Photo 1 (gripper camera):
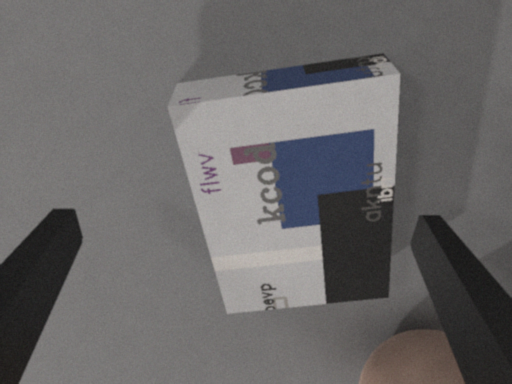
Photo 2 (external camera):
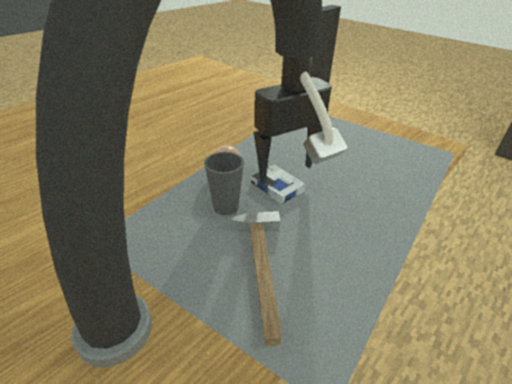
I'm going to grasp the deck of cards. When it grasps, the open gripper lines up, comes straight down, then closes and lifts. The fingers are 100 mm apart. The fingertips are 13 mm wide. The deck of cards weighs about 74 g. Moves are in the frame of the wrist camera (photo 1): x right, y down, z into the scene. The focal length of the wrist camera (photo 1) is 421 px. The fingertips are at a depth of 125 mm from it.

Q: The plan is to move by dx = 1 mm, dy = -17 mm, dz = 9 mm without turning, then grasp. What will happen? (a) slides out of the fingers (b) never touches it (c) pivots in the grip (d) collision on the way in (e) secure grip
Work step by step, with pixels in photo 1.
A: Open fingertips: [93, 168] and [406, 174]
Their height above the table: 10 mm
Way in: clear.
The fingers overlap it by 8 mm from their tips.
Width at the pads: 65 mm
Once gripped, the pads press on it about 10° from head-on.
Weight: about 74 g
Center of mass: [294, 201], 13 mm horizontally from the middle of where it's gripped
The pads can hold that.
Answer: e
